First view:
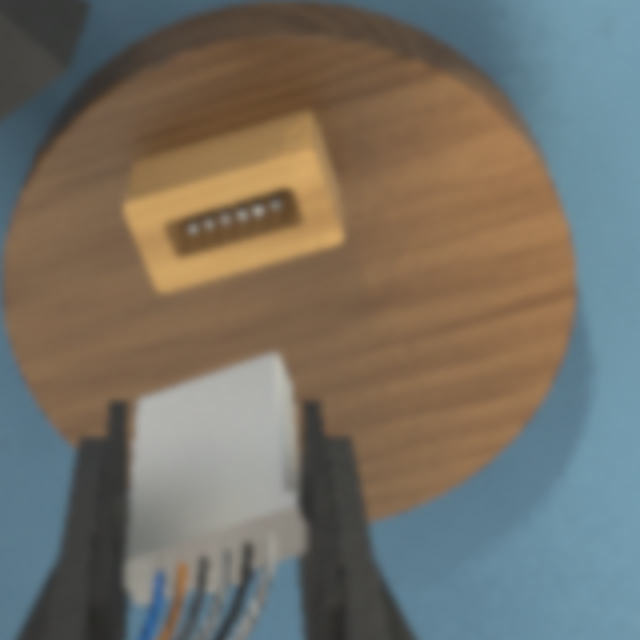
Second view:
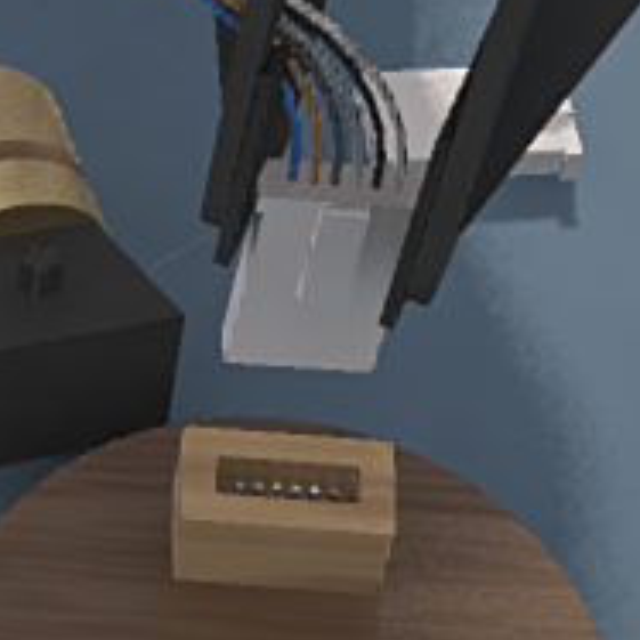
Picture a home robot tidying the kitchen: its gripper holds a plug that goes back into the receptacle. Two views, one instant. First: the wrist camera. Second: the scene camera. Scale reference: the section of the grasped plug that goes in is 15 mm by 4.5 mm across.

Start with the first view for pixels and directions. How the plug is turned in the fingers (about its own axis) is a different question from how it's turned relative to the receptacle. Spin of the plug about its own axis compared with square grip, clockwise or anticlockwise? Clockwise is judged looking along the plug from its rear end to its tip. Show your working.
Across its tip, its midline runs from (145, 416) to (284, 368)
Square in the fingers, that would run from (139, 392) to (289, 392)
So it's rolled about 22° anticlockwise
Answer: Anticlockwise
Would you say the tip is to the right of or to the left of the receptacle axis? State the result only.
Left
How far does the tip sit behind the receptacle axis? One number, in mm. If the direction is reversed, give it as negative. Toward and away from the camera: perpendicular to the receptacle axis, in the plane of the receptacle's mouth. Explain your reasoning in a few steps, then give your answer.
The first view: tip at (214, 392), receptacle at (233, 223)
The second view: tip at (296, 351), receptacle at (288, 479)
Let g be the gap along the axis, d the offset away from the first view's camera, and s the offset to the right in the first view
s ≈ -0.7 mm
In the first view it looks 17.0 mm out along the axis: 0.46 g + 0.89 d = 17.0
In the second view it looks 12.7 mm out along the axis: 0.61 g - 0.77 d - 0.18 s = 12.7
Solving: g = 27.1 mm, d = 5.1 mm
Answer: 5.1
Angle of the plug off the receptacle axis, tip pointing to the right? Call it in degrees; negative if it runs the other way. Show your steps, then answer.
Tip at (214, 392)
20 mm back along its center line: (215, 516)
If it were straight, that would be at (204, 518)
The difference has a component of 10.7 px to the right
At about 11.36 px/mm, that's 10.7 / 11.36 = 0.9 mm
Its rear end leans asin(0.9 / 20) = 3° that way, so its tip points to the left
Answer: -3
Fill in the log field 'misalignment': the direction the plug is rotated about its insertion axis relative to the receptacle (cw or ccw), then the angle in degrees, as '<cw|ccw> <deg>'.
ccw 3
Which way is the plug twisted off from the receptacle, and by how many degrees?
Counterclockwise, 3°
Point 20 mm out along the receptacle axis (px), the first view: (227, 312)
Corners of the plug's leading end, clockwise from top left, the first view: (136, 398), (276, 350), (292, 385), (154, 433)
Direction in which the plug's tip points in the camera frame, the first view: [0.00, -0.47, 0.88]
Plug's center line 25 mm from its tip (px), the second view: (343, 187)
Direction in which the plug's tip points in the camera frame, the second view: [-0.11, 0.62, 0.78]
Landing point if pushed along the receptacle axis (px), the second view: (264, 511)
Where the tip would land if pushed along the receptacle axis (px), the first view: (224, 261)
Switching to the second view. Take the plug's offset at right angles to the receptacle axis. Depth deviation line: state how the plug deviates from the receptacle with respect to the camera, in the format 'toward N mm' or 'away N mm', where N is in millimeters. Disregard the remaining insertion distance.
toward 4.8 mm
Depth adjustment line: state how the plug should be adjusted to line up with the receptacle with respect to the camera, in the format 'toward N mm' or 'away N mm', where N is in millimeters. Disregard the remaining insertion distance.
away 4.8 mm
